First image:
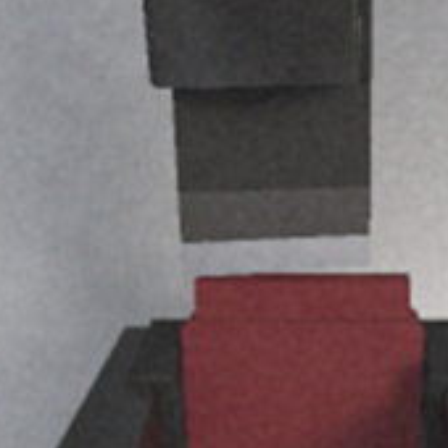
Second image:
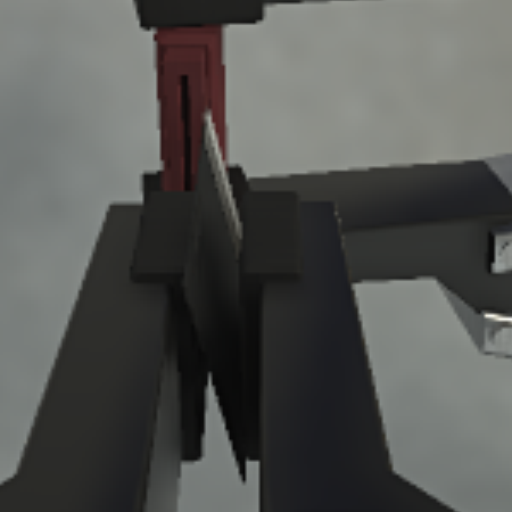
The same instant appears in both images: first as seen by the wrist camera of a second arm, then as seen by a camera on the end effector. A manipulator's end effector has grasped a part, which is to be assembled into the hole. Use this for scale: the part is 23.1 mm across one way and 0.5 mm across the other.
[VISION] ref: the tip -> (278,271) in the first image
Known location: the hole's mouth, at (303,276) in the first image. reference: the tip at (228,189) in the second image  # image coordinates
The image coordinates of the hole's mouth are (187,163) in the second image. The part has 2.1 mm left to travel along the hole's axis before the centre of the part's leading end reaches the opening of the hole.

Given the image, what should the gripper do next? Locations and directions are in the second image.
Turn the part 12° clockwise, as seen from its rear end. Shift the part 5.6 mm left and 2.1 mm towards the camera. Then slide it straight in.
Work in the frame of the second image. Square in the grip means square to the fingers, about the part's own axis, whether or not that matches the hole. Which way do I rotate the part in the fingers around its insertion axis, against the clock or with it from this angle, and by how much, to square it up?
With the clock, 12°
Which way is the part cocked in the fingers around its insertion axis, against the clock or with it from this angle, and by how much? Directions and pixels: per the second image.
Against the clock, 12°
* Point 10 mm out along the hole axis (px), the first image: (302,199)
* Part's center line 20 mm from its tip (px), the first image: (274,103)
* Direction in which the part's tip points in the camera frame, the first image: [0.00, 0.95, 0.31]
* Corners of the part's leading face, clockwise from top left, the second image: (205,111), (209,111), (250,262), (247,262)
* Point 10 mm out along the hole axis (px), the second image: (182,197)
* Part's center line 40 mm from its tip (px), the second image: (216,370)
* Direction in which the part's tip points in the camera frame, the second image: [-0.01, -0.45, 0.89]
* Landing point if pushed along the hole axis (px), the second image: (229,182)
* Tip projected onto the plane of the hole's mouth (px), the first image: (278,287)
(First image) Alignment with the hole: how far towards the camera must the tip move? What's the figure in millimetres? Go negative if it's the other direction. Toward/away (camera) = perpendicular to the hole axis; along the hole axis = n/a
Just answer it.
-5.1
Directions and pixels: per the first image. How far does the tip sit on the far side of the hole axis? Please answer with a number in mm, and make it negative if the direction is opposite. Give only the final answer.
-5.1
